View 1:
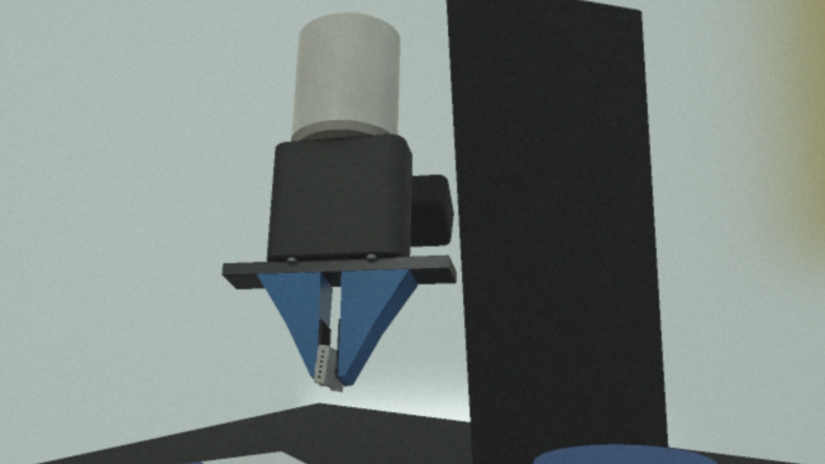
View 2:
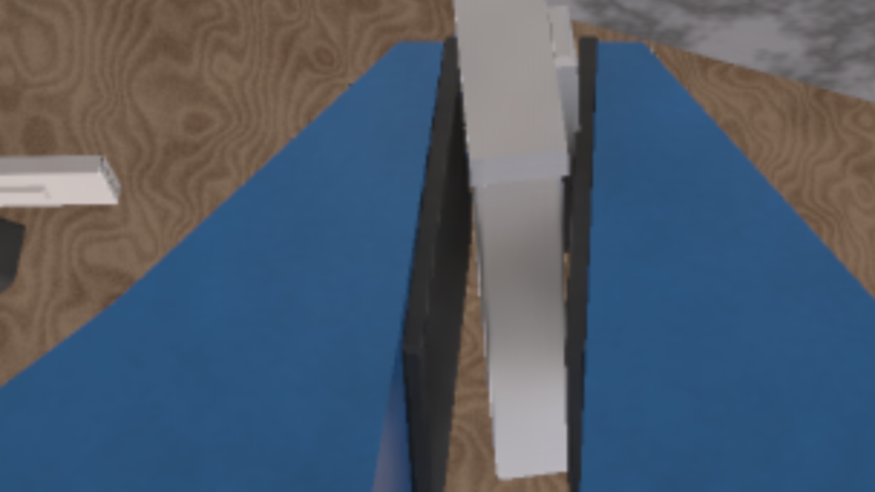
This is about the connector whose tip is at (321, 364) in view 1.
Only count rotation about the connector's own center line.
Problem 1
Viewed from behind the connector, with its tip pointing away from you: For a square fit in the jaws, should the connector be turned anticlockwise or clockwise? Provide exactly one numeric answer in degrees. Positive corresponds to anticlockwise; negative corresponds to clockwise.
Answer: -8
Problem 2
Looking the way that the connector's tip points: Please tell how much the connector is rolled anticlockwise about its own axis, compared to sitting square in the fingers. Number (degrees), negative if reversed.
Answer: +8
